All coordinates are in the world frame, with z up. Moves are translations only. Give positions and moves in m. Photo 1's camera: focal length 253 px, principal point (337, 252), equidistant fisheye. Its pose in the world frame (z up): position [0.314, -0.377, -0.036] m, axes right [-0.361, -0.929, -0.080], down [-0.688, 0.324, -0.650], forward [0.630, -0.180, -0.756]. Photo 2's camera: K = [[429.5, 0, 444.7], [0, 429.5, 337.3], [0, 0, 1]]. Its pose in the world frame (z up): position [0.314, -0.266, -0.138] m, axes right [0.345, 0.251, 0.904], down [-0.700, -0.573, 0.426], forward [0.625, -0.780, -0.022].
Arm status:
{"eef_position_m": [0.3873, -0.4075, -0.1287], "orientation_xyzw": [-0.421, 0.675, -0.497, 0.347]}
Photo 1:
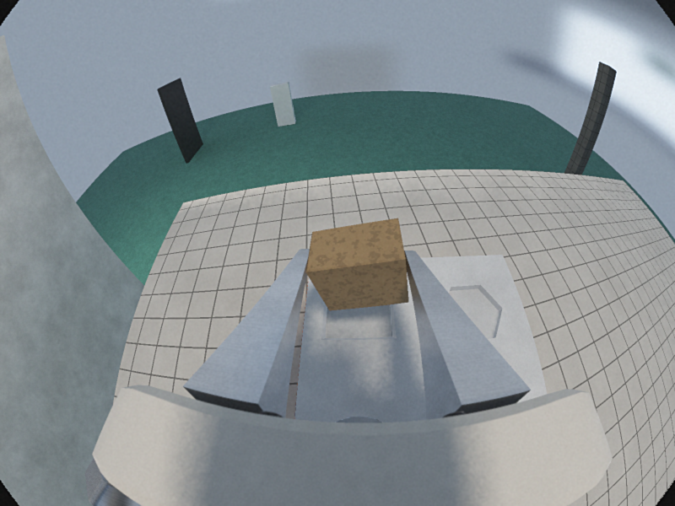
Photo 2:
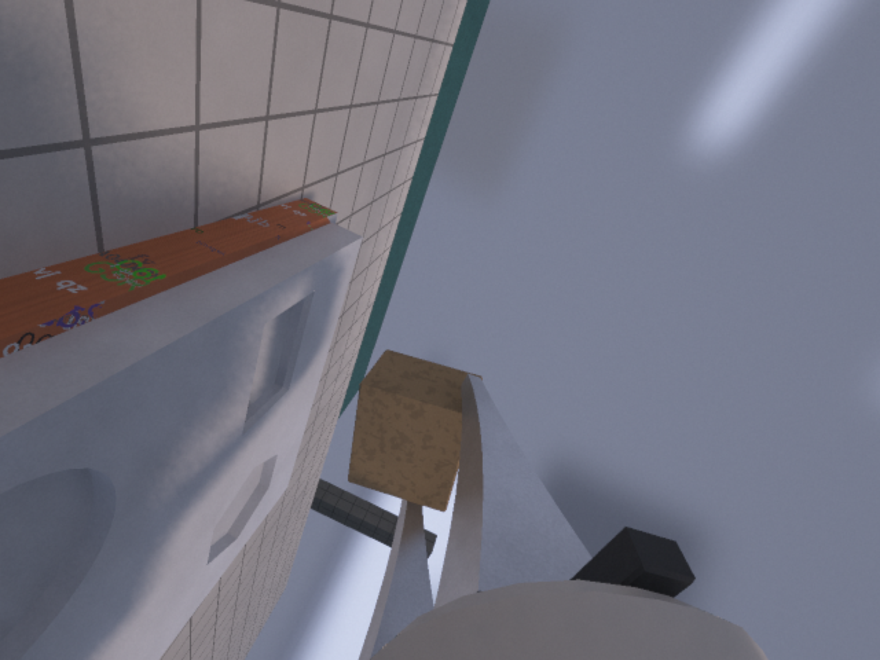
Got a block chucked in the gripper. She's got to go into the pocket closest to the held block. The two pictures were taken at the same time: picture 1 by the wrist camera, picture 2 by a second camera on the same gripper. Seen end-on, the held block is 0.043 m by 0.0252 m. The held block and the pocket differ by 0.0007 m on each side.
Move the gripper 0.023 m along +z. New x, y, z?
[0.3873, -0.4075, -0.1057]
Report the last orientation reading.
[-0.421, 0.675, -0.497, 0.347]
